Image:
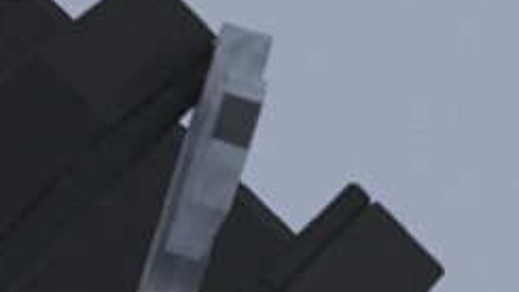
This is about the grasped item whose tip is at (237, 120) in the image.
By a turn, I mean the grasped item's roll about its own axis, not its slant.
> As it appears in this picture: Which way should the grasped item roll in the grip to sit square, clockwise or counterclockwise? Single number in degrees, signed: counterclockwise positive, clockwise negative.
-29
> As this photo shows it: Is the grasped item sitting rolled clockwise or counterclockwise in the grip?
Counterclockwise
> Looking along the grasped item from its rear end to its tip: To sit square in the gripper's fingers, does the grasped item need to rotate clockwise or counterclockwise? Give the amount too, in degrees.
29 degrees counterclockwise
